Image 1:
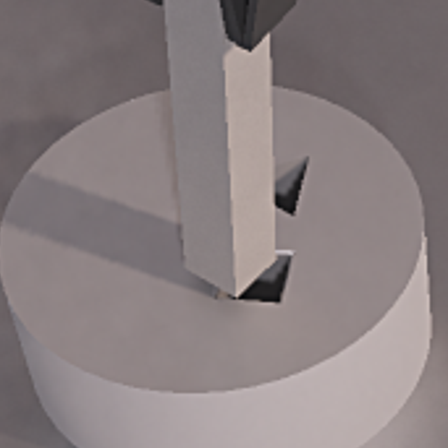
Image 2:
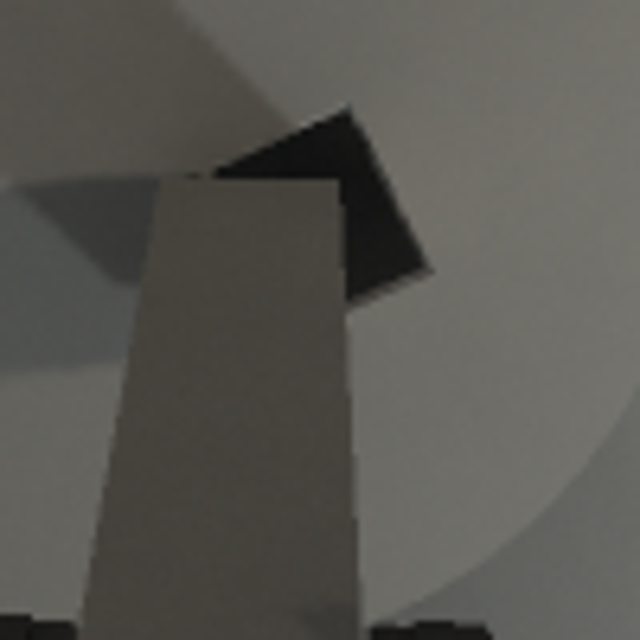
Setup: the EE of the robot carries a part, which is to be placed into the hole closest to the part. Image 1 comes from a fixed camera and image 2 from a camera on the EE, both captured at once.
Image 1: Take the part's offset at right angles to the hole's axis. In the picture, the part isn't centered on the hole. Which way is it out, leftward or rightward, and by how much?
Leftward, 4.7 mm
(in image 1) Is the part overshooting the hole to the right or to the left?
left
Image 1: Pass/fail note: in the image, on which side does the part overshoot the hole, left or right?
Left
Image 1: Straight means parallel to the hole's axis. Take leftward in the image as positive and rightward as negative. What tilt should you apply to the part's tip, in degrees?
-5°
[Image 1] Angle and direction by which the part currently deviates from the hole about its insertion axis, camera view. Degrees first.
26° clockwise
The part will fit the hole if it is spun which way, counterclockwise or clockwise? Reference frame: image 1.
counterclockwise
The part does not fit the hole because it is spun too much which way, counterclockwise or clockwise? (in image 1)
clockwise
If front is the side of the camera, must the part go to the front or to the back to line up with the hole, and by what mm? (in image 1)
To the front, 1.4 mm.
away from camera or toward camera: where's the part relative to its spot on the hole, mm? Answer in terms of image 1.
away from camera, 1.4 mm
